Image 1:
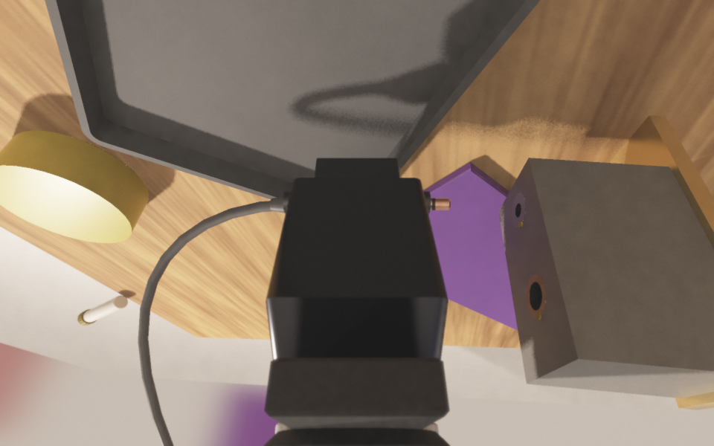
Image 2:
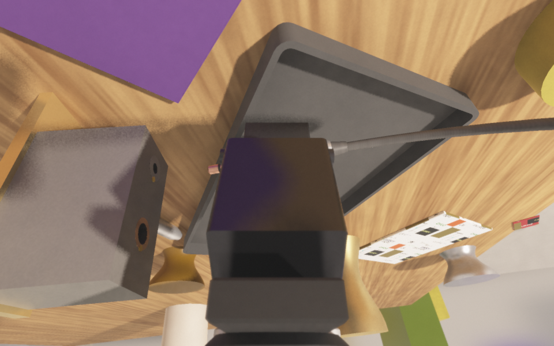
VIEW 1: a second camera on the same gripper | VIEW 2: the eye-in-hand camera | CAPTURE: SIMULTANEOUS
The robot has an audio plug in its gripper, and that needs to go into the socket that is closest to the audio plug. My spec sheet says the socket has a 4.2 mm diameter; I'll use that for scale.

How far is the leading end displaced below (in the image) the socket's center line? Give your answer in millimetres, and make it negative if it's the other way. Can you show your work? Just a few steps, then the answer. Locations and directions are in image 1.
Leading end at (450, 204), socket at (518, 210)
Gap along the axis ≈ 19.8 mm
Pushed straight in, it lands at (521, 209)
Its miss has a component of 1.4 px up in the image
Scale that way ≈ 3.53 px/mm
Offset = 1.4 / 3.53 = 0.4 mm
Answer: -0.4

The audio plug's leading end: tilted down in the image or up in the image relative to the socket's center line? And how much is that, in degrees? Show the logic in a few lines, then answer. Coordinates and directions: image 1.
Leading end at (450, 204)
10 mm back along its center line: (414, 204)
If it were straight, that would be at (415, 201)
The difference has a component of 2.7 px down in the image
At about 3.5 px/mm, that's 2.7 / 3.5 = 0.8 mm
Its rear end leans asin(0.8 / 10) = 5° that way, so its leading end points up in the image
Answer: Up, 5°

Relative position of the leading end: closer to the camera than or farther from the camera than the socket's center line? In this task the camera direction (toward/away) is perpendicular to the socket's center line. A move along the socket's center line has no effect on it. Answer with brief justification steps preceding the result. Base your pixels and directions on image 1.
Image 1: leading end at (450, 204), socket at (518, 210)
Image 2: leading end at (208, 170), socket at (155, 168)
Let g be the gap along the axis, d the offset away from image 1's camera, and s the offset downward in image 1
s ≈ -0.4 mm
In image 1 it looks 17.6 mm out along the axis: 0.93 g + 0.36 d = 17.6
In image 2 it looks 2.1 mm across the axis (down is positive): -0.96 d + 0.27 s = 2.1
Solving: g = 19.8 mm, d = -2.3 mm
Answer: Closer
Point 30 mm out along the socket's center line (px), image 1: (413, 202)
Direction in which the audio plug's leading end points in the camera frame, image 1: [0.98, 0.01, -0.18]
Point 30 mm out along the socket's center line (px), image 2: (234, 163)
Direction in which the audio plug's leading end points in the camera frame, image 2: [-0.98, 0.17, 0.06]
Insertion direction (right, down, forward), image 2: [-1.00, 0.07, -0.05]
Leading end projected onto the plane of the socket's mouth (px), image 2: (156, 173)
